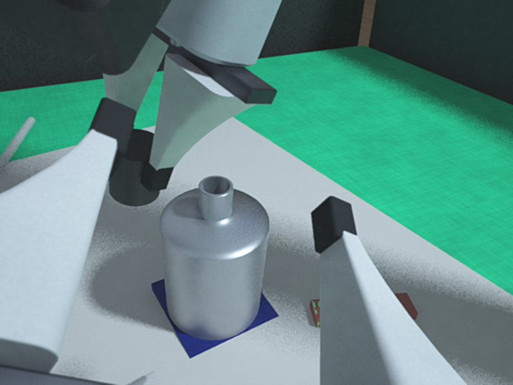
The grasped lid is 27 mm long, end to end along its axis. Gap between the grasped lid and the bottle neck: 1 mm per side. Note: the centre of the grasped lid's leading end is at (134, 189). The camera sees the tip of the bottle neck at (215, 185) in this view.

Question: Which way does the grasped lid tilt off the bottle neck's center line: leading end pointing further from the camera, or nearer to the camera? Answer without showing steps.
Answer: further
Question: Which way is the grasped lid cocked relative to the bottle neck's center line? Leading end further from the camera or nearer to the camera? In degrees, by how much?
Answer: 4° further
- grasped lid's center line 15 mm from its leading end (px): (136, 165)
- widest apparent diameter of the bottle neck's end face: 35 px
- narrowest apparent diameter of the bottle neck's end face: 21 px
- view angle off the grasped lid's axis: 48°
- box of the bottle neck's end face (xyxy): [198, 175, 233, 196]
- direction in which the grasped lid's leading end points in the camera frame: [-0.21, 0.73, 0.65]
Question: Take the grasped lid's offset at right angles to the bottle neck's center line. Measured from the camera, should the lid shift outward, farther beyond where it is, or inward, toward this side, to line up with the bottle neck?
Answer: Outward
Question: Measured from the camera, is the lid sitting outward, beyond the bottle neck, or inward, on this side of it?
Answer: Inward
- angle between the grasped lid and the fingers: 15°
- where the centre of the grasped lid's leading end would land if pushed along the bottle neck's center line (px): (135, 194)
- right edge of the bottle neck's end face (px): (233, 184)
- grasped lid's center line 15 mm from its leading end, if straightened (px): (131, 164)
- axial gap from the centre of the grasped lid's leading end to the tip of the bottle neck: 3 mm
